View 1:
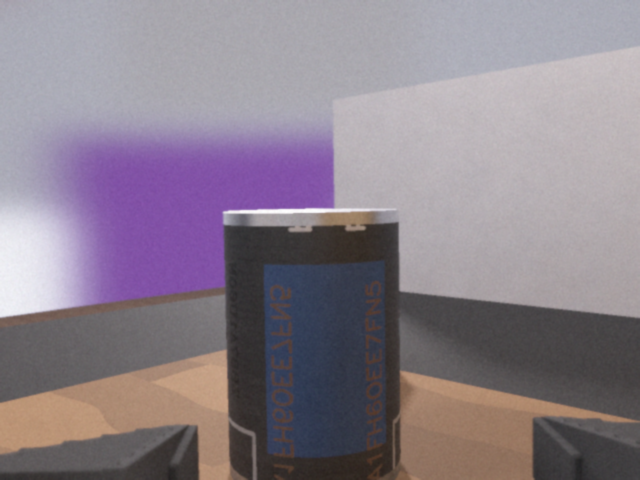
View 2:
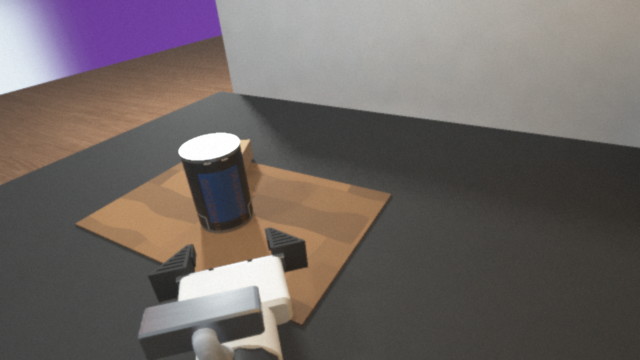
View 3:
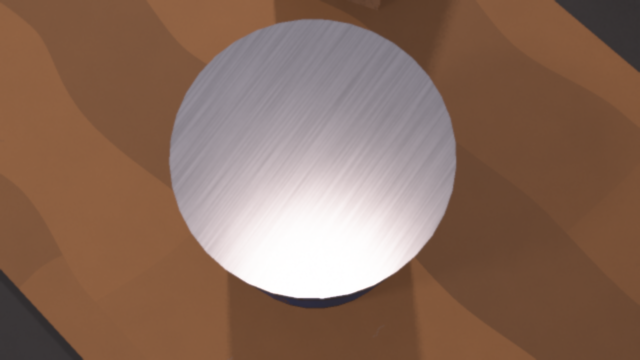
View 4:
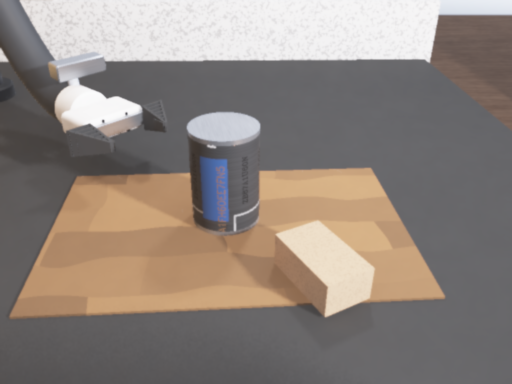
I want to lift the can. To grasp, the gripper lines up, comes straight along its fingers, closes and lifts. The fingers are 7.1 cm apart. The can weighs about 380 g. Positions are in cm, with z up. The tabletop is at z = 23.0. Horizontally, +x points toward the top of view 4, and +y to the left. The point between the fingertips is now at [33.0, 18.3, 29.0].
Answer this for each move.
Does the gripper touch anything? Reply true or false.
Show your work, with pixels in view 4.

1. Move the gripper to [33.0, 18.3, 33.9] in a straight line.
Path of the gripper's tip: [140, 136] to [135, 97]
Height above the table: 6.0 cm to 10.9 cm
Nothing is in the way.
Answer: false
